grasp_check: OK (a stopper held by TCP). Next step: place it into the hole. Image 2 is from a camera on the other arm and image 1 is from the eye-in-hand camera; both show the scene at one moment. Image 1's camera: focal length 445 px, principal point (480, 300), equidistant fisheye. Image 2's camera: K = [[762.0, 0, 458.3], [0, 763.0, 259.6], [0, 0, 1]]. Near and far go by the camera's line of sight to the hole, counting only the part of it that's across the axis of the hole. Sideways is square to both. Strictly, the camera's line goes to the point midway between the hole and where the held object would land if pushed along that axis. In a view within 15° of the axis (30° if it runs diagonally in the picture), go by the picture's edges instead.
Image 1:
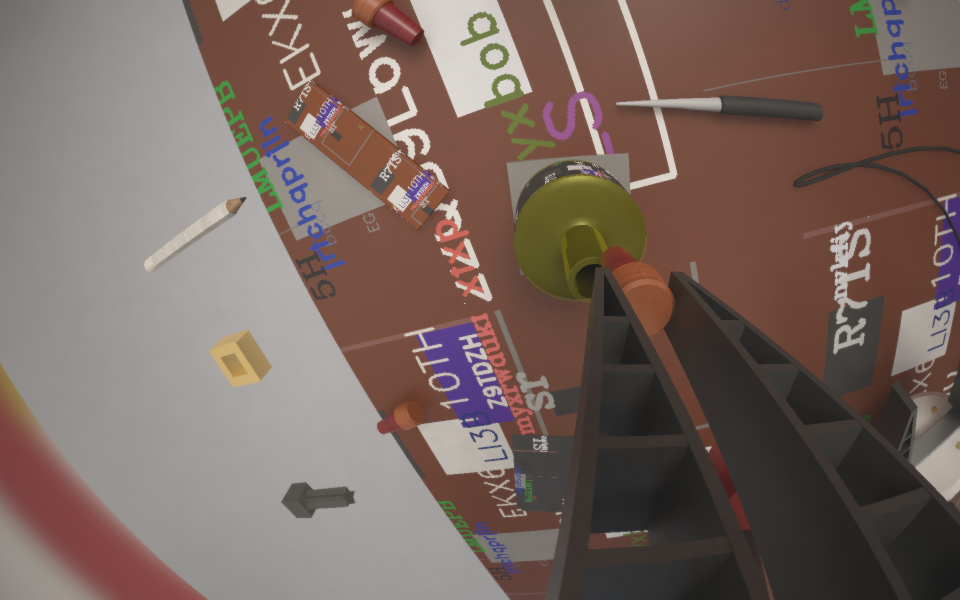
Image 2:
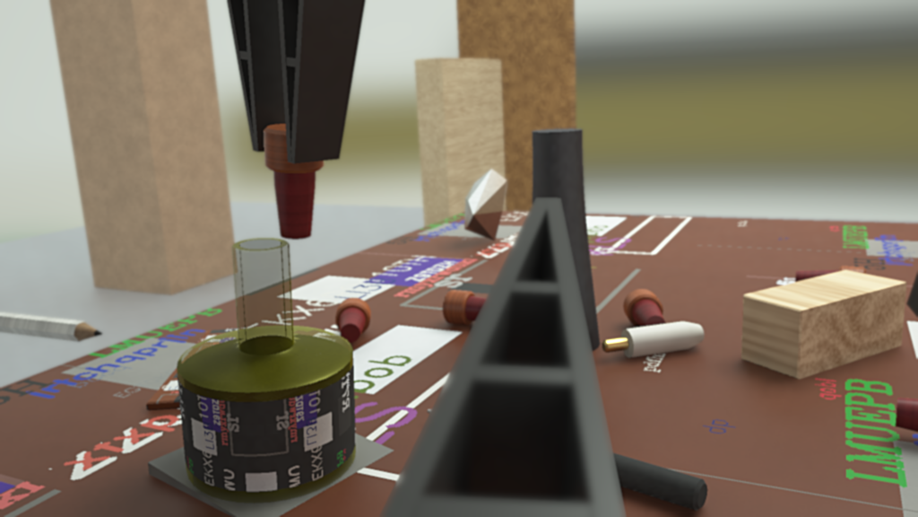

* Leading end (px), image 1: (615, 260)
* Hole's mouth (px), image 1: (593, 281)
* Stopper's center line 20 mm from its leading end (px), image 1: (631, 289)
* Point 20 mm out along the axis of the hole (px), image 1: (602, 312)
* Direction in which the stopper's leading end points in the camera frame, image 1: [0.05, -0.47, 0.88]
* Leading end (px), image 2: (295, 235)
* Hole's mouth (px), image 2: (260, 244)
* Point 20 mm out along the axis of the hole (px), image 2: (256, 178)
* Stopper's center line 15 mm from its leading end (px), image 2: (294, 186)
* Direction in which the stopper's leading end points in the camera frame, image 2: [-0.05, 0.95, 0.30]
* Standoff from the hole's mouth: 2.4 mm
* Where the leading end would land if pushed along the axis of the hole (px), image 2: (296, 242)
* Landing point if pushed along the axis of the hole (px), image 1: (613, 257)
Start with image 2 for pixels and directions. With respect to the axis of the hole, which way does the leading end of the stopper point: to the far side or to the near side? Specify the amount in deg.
3° to the far side
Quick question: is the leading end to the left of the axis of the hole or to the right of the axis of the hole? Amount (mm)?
10.5 mm right
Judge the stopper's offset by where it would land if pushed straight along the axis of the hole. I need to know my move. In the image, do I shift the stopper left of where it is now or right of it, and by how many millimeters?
Left of it, 10.5 mm
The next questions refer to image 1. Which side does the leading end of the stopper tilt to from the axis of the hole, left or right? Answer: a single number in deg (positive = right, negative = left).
-3
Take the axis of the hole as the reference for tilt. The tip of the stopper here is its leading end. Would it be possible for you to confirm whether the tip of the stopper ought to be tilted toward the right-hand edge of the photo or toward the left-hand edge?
It ought to be tilted toward the right-hand edge.
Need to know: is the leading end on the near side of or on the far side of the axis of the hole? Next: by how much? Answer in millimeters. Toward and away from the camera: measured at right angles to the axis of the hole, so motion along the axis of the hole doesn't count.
5.6 mm to the near side
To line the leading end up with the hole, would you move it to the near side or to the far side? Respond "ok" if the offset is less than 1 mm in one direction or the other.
Far side
